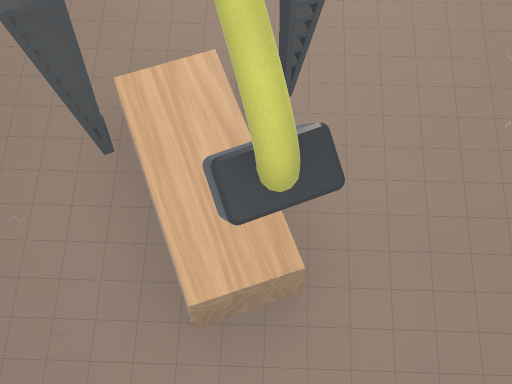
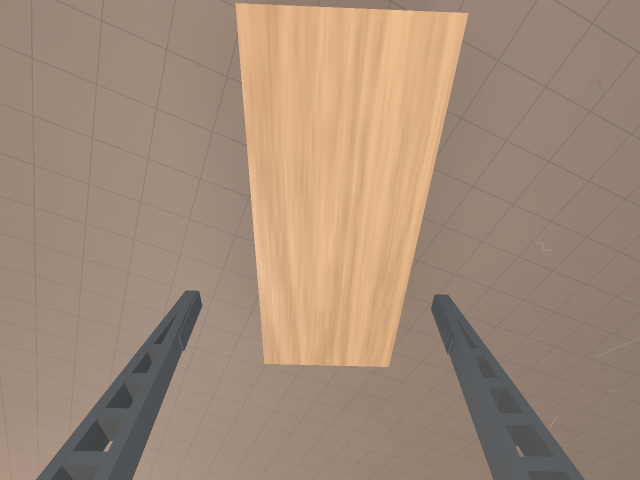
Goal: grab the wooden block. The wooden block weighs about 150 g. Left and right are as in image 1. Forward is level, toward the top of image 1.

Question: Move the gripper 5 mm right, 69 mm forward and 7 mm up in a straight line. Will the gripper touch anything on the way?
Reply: No.
